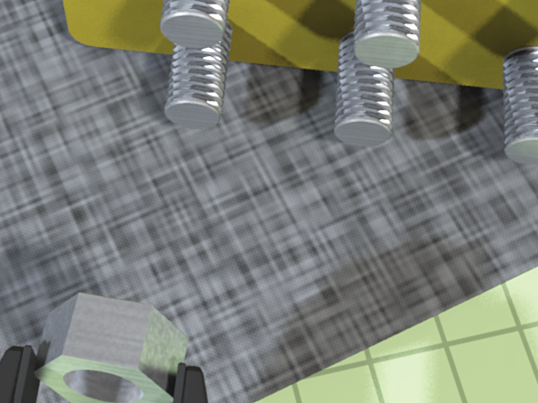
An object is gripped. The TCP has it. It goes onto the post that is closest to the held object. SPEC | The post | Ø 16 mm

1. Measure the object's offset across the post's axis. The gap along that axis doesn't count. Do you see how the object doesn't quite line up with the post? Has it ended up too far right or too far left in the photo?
It's ended up too far left.

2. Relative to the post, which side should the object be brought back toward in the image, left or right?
Right

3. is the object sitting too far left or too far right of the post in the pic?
too far left

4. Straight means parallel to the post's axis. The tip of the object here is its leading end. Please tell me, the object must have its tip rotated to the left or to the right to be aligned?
To the left.

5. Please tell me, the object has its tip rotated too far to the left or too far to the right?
Too far to the right.

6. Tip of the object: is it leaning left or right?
Right.

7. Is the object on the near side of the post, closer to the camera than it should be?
No

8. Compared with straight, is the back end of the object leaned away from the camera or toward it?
Toward the camera

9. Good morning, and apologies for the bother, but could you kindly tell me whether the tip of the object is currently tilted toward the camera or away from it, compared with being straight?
Away

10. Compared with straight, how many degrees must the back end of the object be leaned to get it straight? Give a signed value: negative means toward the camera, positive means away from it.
+6°
